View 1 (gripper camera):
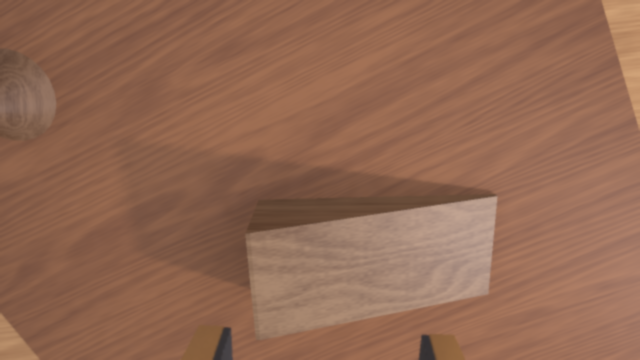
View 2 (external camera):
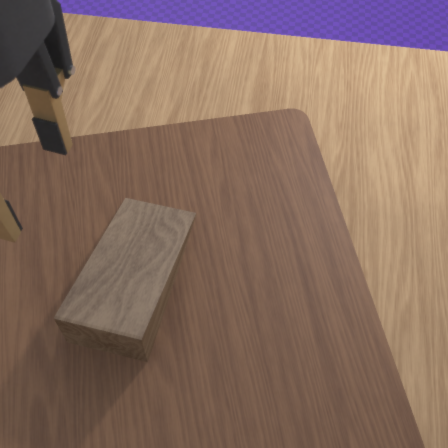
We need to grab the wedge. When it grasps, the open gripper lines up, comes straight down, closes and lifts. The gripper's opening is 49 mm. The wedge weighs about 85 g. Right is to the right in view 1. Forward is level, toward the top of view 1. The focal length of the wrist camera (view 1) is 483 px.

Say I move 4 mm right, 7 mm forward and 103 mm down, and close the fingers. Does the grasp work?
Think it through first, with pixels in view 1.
Open fingertips: (284, 186) and (391, 190)
Their height above the table: 20 mm
Way in: clear.
Between the pads: nothing. They close 5 mm to the side of it.
Answer: No
